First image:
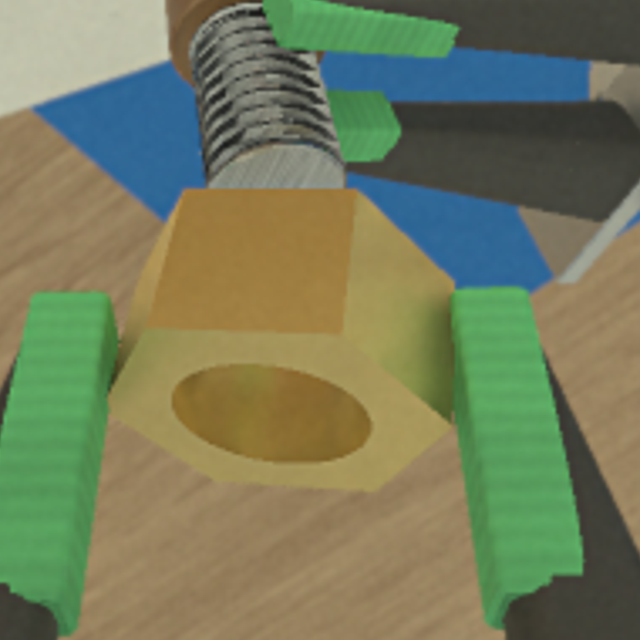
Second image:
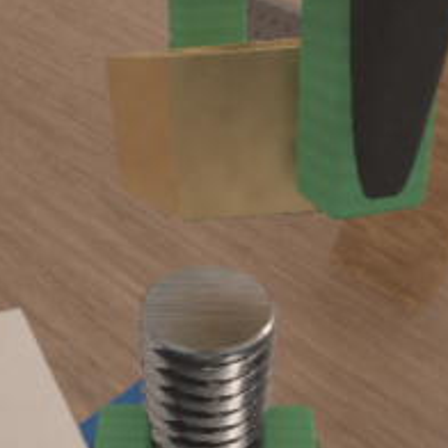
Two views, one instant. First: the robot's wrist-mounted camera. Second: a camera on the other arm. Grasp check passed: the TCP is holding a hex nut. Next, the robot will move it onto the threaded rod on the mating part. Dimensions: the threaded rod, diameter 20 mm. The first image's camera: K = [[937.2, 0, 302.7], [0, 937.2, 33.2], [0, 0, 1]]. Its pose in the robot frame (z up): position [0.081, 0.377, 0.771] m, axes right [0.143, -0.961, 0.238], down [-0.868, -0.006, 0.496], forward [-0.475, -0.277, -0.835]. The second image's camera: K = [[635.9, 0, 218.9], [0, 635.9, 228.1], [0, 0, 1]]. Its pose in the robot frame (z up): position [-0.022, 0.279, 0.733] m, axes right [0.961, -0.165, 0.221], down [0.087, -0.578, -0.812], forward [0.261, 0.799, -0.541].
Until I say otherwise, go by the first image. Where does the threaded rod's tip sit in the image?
x=278, y=195

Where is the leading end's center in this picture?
x=292, y=275

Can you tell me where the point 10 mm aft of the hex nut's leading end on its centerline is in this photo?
x=280, y=354

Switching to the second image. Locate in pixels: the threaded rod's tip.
x=207, y=304

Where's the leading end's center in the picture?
x=262, y=181

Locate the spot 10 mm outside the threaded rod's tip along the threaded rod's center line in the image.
x=208, y=245

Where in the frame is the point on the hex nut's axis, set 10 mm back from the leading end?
x=258, y=103

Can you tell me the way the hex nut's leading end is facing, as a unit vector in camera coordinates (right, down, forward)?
[0.08, 0.95, 0.30]

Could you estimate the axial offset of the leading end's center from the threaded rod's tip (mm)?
17.9 mm

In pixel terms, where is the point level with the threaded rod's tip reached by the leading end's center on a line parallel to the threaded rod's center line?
x=255, y=290

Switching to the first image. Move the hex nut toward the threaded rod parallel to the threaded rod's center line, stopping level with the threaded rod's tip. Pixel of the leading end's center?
x=271, y=159

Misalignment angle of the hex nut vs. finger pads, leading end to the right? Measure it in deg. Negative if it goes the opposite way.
8

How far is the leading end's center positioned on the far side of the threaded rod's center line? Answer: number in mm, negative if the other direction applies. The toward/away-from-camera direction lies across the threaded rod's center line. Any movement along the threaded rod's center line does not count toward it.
-7.6

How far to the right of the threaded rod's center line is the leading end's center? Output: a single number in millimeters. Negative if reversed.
-0.1

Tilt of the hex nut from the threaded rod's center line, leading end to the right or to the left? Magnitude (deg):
right, 16°

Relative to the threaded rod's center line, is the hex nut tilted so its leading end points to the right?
yes

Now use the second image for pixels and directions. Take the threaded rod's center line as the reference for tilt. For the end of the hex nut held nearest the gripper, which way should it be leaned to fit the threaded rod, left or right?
right

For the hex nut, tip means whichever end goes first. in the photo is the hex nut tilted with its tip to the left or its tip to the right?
right
